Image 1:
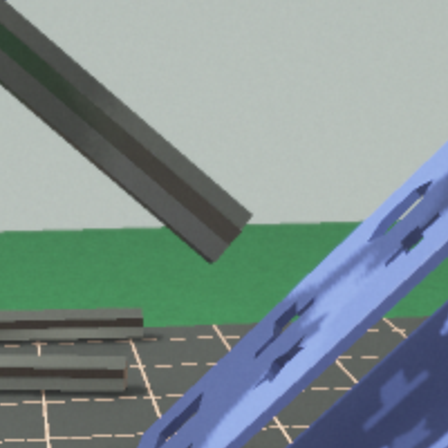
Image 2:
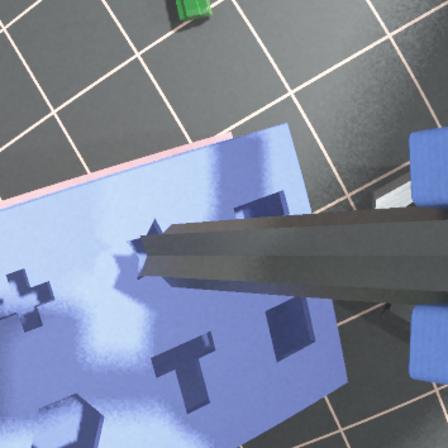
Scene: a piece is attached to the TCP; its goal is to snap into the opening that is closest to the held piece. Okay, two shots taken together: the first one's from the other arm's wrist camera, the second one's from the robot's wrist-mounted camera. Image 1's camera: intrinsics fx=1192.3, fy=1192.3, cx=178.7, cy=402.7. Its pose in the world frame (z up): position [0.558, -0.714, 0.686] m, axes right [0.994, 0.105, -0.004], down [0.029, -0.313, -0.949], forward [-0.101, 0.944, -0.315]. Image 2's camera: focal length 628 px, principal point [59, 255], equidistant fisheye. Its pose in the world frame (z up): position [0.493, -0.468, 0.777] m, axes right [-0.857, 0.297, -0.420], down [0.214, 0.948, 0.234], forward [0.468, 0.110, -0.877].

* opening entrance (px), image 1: [281, 362]
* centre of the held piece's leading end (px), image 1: [230, 242]
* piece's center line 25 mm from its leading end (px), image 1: [147, 170]
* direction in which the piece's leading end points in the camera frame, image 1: [0.76, 0.64, 0.11]
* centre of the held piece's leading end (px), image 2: [162, 255]
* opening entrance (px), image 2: [155, 251]
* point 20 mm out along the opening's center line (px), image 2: [190, 252]
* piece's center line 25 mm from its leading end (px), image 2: [226, 255]
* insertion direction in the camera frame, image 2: [-0.32, -0.01, 0.95]
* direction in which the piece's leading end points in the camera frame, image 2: [-0.39, 0.00, 0.92]
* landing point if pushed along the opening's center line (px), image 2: [114, 254]
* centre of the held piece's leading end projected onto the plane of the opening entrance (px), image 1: [320, 330]

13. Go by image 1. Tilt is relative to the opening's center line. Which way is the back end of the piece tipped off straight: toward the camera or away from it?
The back end is tipped away from the camera.

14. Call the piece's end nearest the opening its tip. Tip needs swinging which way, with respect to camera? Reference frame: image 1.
Away from the camera.

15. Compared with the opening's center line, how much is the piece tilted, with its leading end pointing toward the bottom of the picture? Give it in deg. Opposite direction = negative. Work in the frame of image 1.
-3.9

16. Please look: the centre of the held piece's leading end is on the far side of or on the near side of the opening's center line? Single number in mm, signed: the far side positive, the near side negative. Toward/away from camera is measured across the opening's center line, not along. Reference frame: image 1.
-6

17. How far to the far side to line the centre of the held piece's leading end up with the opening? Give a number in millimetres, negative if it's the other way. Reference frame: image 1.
+6

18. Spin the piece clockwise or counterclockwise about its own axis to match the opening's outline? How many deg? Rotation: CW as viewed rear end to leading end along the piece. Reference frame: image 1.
18.5° counterclockwise

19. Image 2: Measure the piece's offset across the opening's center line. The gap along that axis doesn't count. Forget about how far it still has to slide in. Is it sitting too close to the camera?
Yes

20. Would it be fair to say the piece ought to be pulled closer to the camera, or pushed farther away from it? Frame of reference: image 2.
pushed

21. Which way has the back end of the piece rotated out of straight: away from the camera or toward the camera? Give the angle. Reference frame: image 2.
Away from the camera, 4.2°
